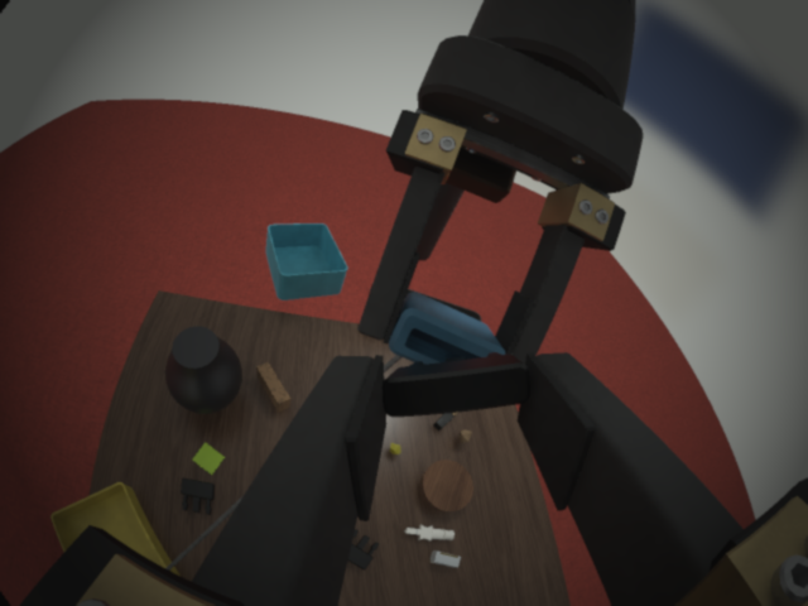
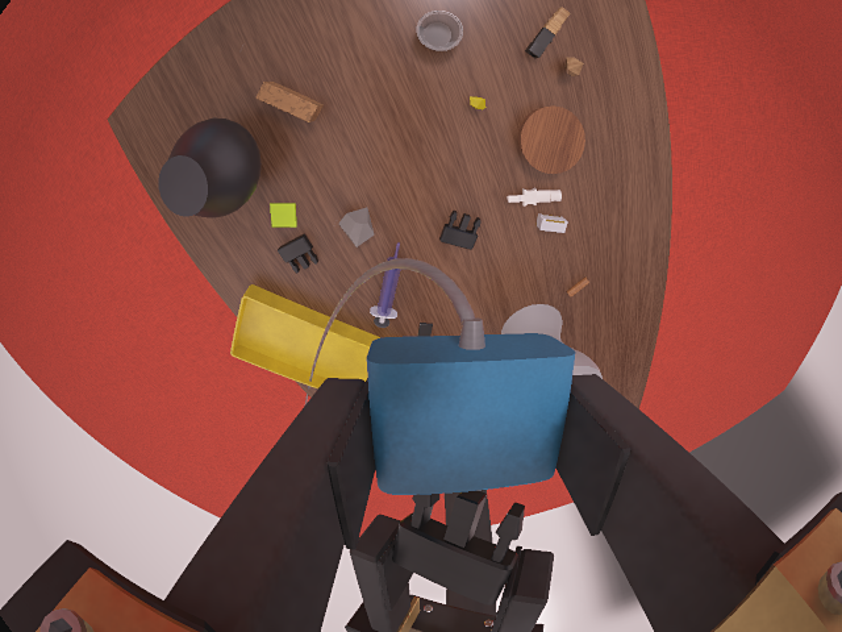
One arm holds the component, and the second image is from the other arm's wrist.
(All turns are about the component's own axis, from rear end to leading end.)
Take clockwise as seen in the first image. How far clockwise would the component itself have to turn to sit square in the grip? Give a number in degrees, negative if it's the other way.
7
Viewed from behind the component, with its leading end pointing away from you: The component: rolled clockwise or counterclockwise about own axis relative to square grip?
Counterclockwise
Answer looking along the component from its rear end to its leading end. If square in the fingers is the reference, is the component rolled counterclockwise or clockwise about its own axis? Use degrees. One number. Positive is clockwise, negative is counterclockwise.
-7
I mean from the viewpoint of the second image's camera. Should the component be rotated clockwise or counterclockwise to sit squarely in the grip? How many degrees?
7 degrees counterclockwise
